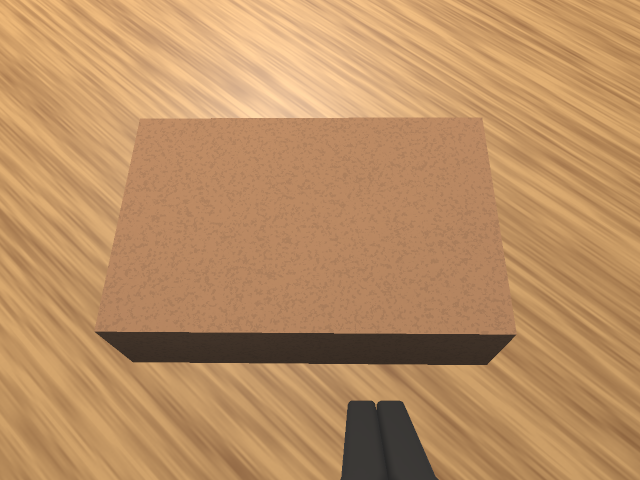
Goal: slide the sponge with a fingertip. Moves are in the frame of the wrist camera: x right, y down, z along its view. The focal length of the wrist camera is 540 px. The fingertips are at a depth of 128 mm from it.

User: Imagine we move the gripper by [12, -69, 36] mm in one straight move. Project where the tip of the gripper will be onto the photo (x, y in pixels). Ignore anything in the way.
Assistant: [402, 166]

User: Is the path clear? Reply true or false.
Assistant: false
